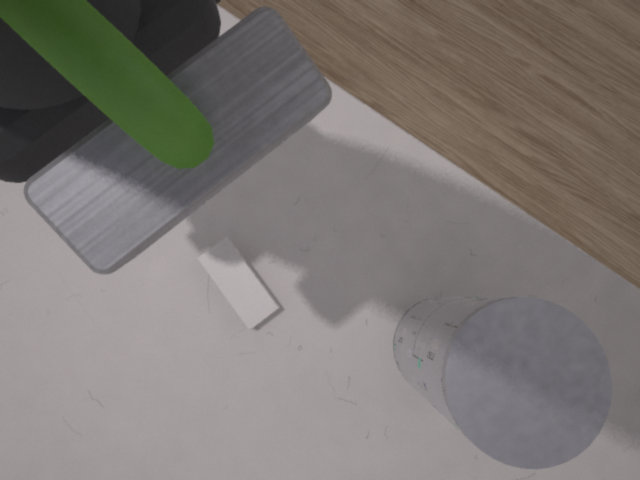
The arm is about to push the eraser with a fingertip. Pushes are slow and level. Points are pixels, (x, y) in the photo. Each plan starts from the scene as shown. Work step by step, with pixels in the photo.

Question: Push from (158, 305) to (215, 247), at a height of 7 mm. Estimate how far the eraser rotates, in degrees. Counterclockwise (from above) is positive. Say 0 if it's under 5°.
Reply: Center of mass: (239, 283)
Looking along the push, its line passes 28 mm left of the center of mass.
Pushing on the left turns it clockwise.
Answer: -27

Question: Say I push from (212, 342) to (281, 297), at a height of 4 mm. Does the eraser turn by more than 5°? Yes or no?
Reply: Center of mass: (239, 283)
Looking along the push, its line passes 23 mm right of the center of mass.
Pushing on the right turns it counterclockwise.
Answer: Yes
